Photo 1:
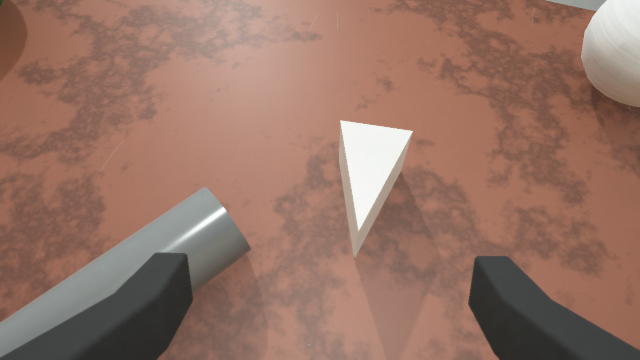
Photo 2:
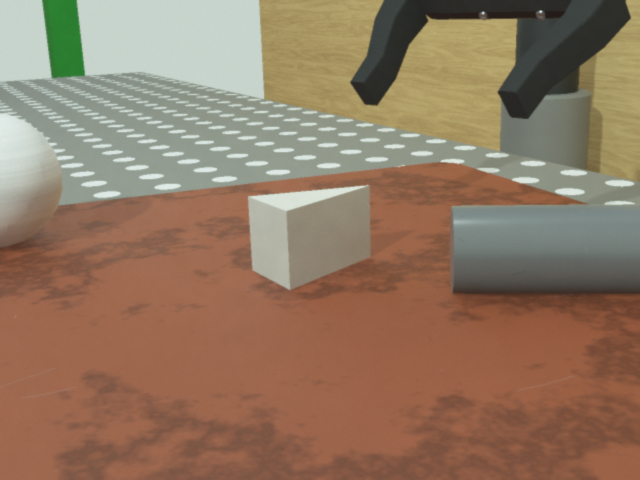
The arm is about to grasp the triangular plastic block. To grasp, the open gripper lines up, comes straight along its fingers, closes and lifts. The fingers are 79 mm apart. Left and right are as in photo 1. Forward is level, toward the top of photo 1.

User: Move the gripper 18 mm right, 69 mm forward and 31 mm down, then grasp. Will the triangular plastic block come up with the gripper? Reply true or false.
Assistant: false

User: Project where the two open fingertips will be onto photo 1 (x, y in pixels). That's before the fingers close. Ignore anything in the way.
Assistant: (278, 143) and (459, 144)
